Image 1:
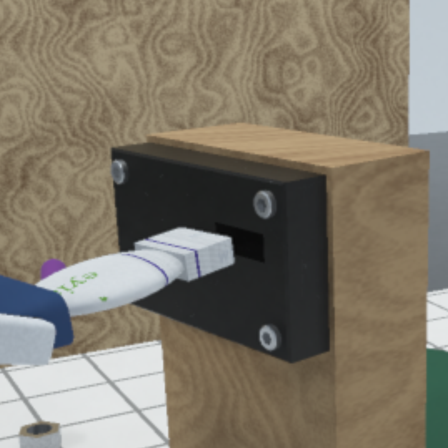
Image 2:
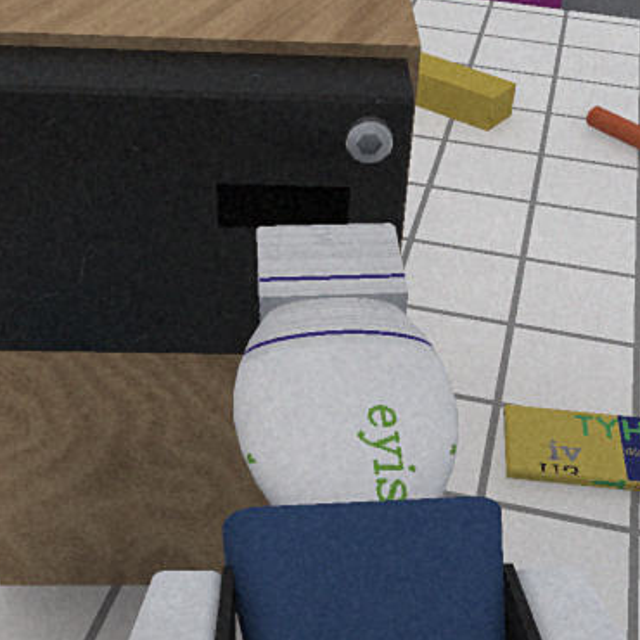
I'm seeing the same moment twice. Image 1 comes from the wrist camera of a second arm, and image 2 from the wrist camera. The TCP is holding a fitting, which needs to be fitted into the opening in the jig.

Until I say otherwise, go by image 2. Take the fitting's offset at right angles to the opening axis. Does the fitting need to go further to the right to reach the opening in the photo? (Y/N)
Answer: N
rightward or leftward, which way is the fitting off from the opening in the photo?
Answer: rightward
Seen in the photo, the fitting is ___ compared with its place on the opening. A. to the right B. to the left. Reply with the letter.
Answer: A
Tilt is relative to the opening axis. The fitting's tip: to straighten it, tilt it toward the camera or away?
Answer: Away, by 5°.
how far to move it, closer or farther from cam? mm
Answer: farther, 2.5 mm
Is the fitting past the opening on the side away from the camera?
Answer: No
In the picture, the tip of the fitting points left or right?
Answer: left
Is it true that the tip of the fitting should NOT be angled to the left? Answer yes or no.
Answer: yes
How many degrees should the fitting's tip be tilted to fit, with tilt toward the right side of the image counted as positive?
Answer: 3°
